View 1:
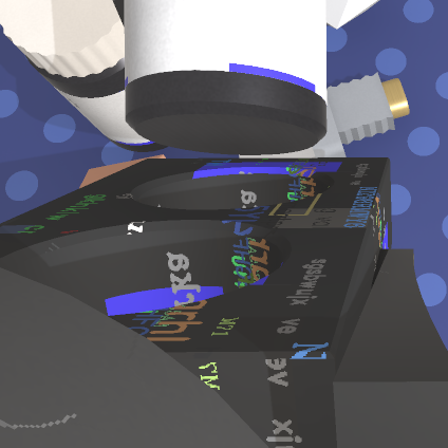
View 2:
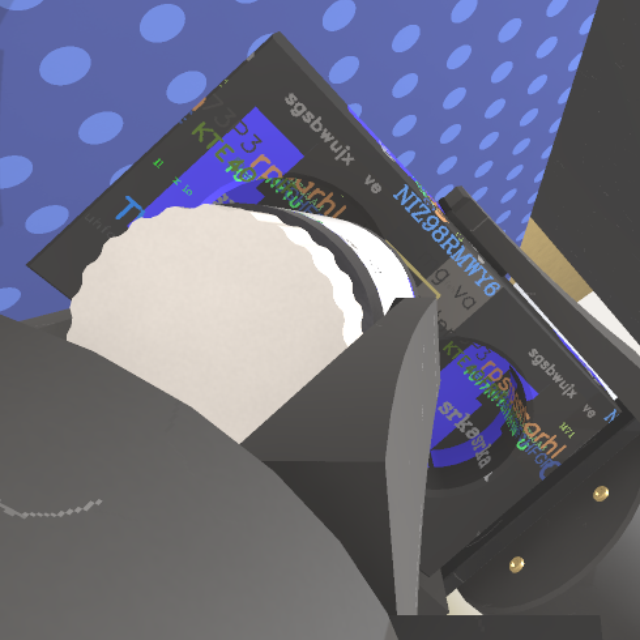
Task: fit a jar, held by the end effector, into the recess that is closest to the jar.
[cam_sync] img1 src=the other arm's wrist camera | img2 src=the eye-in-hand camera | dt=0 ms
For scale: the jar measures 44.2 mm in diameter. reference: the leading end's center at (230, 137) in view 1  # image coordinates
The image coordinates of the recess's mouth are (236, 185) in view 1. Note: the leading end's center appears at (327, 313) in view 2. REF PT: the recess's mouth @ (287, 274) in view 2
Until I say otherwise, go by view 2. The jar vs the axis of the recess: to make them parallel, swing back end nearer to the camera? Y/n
No
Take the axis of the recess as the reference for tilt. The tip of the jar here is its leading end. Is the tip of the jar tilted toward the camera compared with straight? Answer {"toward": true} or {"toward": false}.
{"toward": false}
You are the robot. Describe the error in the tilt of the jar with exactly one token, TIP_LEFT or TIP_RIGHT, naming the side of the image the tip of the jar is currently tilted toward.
TIP_RIGHT
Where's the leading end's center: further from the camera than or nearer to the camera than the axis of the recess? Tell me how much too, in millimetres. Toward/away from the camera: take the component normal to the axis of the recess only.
Further, 4 mm
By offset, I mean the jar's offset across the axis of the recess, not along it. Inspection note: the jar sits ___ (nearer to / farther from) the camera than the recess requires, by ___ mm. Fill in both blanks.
Farther from, 4 mm
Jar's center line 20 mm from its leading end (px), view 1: (229, 51)
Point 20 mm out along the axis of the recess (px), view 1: (226, 104)
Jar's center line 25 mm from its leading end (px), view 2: (293, 322)
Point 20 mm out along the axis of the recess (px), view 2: (282, 301)
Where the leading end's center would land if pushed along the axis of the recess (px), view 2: (327, 295)
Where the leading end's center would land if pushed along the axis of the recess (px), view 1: (236, 194)
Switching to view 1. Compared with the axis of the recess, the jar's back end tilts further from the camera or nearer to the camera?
Further
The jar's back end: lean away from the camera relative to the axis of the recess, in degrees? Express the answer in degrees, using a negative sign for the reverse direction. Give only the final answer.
21
